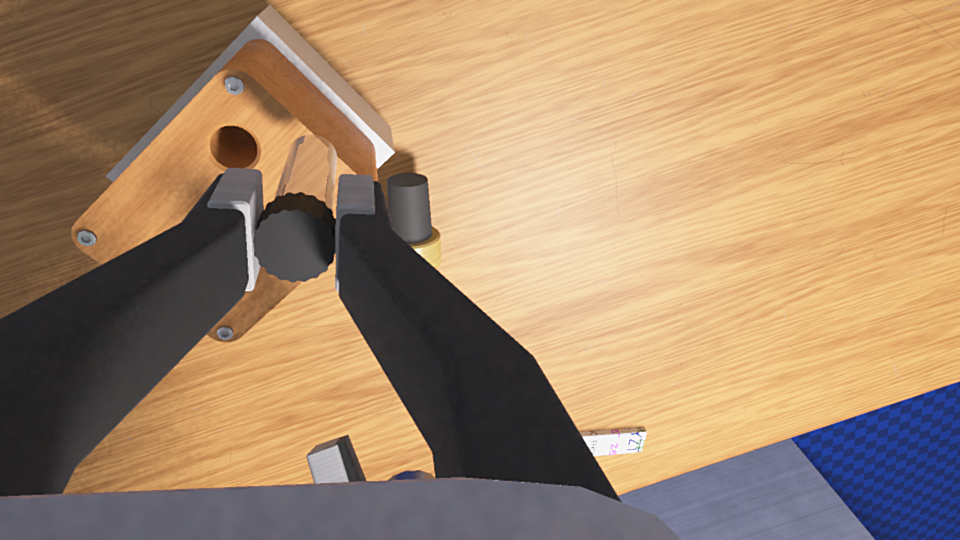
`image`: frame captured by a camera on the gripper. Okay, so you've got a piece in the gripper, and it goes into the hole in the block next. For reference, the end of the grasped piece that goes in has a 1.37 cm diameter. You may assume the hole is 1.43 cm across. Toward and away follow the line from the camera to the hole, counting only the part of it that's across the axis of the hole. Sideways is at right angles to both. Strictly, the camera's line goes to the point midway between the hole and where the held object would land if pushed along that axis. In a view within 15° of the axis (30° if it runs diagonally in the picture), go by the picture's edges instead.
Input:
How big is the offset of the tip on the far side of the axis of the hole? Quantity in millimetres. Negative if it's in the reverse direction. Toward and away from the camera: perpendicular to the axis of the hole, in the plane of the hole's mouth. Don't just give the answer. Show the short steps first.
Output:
Tip at (313,156), hole at (233,148)
Gap along the axis ≈ 18.4 mm
Pushed straight in, it lands at (316,137)
Its miss has a component of 42.1 px closer to the camera
Scale that way ≈ 3.01 px/mm
Offset = 42.1 / 3.01 = 14.0 mm
Answer: -14.0
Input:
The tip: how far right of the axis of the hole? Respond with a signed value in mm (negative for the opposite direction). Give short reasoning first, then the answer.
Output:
Tip at (313,156), hole at (233,148)
Gap along the axis ≈ 18.4 mm
Pushed straight in, it lands at (316,137)
Its miss has a component of 74.2 px right
Scale that way ≈ 3.39 px/mm
Offset = 74.2 / 3.39 = 21.9 mm
Answer: 21.9
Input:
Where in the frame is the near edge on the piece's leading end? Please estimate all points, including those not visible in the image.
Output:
(320,137)
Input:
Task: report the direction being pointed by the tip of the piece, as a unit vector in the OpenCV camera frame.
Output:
[-0.16, -0.48, 0.86]
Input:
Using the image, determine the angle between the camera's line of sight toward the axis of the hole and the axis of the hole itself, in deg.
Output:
21°
